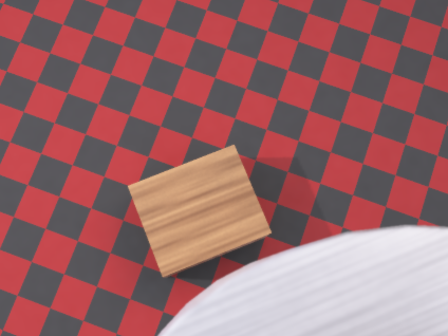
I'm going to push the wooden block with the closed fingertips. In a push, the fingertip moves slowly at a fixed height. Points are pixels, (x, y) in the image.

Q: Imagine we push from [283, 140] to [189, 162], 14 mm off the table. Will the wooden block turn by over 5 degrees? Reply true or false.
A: true
